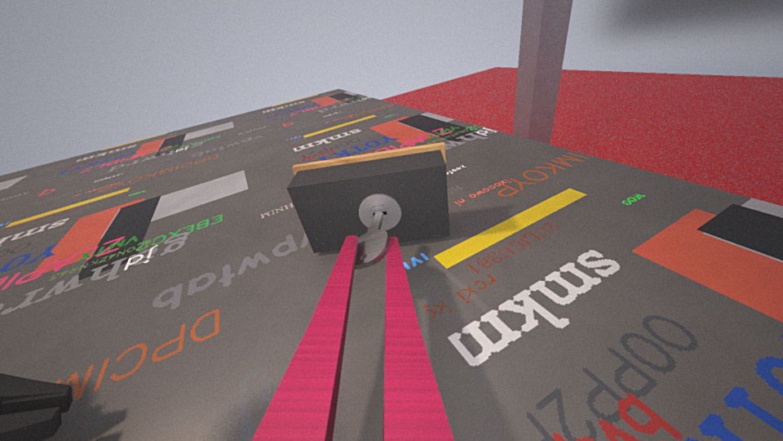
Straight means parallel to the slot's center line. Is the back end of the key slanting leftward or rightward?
It slants leftward.
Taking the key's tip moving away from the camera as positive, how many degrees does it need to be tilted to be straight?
6°
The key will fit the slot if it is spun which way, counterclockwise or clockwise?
clockwise
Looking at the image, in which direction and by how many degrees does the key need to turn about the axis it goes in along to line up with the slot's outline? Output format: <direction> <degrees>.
clockwise 19
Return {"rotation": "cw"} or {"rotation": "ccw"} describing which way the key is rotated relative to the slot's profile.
{"rotation": "ccw"}
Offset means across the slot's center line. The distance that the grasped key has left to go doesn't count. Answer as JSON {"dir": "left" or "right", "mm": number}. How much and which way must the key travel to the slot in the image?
{"dir": "right", "mm": 1.1}
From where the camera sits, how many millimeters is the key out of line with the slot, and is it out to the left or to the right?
1.1 mm, to the left
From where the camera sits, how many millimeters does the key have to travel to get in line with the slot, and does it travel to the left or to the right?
1.1 mm, to the right
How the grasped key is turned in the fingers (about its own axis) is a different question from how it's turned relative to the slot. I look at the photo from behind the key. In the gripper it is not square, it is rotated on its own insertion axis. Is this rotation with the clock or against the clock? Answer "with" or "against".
against
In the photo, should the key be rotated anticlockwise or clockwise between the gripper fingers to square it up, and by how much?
It should be rotated 31° clockwise between the fingers.
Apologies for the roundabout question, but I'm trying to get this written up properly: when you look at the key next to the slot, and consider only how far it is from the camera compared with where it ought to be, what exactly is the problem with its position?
It's too close to the camera
